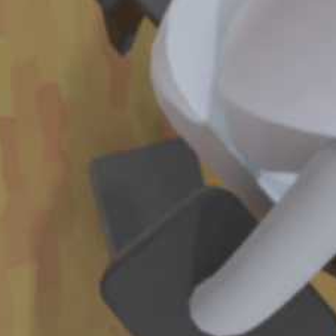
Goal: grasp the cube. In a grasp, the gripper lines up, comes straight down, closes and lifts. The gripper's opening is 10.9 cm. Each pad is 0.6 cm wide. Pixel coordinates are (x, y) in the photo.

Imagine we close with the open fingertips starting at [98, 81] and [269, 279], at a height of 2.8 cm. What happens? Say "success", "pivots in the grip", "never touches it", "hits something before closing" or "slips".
slips
